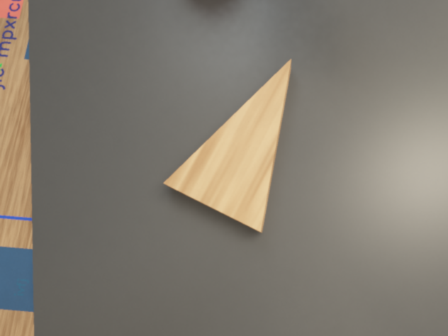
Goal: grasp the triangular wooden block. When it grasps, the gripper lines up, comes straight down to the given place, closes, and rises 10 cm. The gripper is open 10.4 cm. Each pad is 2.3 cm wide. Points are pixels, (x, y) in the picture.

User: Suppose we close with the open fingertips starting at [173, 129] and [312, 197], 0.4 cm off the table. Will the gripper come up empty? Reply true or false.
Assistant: false
